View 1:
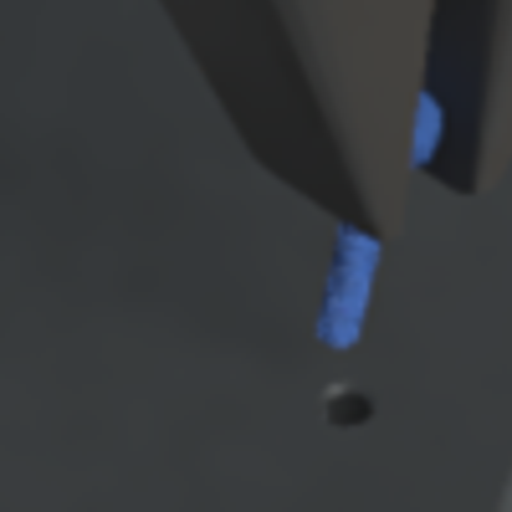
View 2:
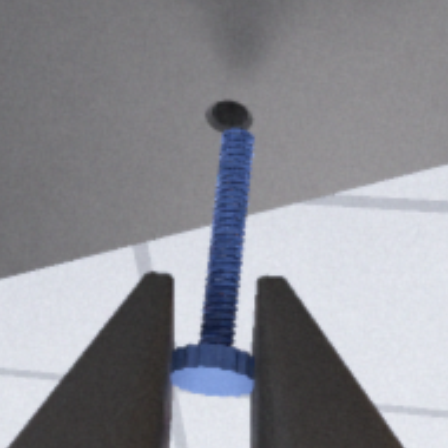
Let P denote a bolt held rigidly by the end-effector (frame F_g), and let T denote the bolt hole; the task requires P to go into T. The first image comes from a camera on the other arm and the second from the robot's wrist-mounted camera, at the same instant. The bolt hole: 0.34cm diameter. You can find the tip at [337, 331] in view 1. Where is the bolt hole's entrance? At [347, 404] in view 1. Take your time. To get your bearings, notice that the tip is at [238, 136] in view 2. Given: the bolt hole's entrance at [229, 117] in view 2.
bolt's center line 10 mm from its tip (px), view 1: [358, 238]
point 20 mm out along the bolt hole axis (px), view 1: [334, 187]
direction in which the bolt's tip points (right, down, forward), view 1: [-0.21, 0.77, 0.60]
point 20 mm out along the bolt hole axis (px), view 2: [193, 289]
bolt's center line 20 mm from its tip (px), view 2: [215, 349]
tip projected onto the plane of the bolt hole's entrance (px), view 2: [245, 101]
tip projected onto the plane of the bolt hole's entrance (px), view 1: [339, 377]

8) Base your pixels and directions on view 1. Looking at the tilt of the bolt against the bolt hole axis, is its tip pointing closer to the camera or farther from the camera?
farther

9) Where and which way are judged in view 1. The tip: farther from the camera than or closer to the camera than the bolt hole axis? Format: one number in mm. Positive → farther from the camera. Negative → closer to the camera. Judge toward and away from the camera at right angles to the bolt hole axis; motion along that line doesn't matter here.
2.7

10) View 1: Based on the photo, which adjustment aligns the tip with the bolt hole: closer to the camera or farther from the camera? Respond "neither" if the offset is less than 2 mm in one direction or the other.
closer

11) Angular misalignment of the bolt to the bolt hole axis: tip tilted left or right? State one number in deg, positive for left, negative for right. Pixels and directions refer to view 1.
10.8

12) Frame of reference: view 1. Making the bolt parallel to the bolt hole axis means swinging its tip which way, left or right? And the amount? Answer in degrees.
right, 10.8°
